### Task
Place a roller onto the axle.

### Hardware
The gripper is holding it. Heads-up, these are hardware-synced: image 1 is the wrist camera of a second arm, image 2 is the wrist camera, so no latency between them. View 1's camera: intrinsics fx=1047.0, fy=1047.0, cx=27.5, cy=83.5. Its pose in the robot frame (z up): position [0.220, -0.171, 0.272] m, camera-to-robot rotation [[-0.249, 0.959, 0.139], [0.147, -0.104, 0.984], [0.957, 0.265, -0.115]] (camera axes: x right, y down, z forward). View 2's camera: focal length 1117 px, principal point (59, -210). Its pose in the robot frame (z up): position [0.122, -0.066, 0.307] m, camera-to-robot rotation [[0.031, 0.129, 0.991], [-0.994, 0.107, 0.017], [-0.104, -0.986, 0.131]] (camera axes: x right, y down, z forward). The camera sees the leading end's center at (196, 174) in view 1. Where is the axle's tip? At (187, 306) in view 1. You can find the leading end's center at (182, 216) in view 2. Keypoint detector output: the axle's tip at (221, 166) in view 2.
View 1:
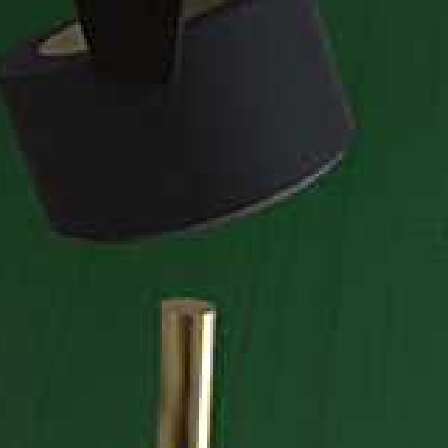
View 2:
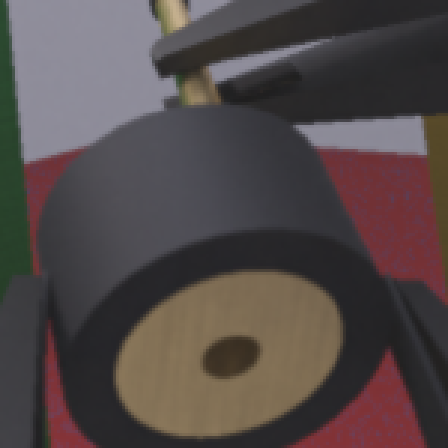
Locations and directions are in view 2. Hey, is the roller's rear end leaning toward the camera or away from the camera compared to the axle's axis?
Away

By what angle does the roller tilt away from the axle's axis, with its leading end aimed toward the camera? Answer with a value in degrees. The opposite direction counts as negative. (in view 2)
21

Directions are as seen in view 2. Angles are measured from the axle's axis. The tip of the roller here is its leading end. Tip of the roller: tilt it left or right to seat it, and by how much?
Right by 5°

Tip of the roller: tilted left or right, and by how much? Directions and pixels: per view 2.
Left by 5°

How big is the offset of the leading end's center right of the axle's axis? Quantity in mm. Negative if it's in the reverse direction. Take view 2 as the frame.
-5.3

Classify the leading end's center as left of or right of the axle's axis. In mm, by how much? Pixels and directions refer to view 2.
Left, 5.3 mm
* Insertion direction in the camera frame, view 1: [-0.03, 0.99, 0.11]
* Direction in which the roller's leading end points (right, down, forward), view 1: [0.34, 0.92, 0.18]
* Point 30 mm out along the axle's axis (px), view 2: (271, 323)
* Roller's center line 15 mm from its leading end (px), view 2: (227, 346)
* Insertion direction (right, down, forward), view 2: [0.01, -0.10, 1.00]
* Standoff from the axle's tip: 11.1 mm
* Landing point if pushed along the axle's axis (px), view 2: (171, 167)
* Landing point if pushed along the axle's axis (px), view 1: (191, 289)
